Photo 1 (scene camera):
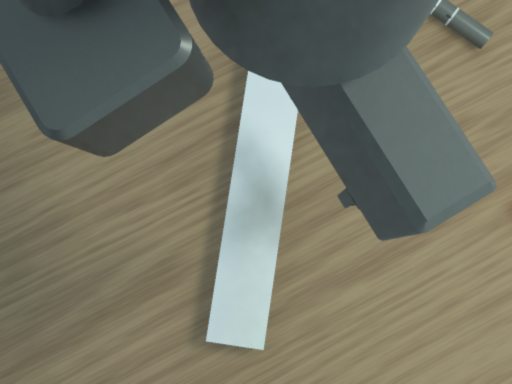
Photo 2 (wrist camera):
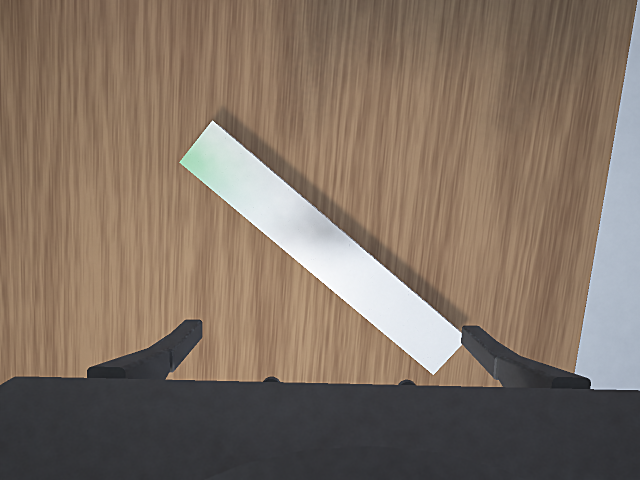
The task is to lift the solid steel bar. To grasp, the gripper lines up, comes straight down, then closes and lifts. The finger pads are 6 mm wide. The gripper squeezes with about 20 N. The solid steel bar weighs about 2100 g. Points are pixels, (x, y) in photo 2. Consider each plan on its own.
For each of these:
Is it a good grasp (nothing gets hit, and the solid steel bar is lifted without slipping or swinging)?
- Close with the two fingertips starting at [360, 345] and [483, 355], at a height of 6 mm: No.
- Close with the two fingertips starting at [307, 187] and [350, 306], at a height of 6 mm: No.
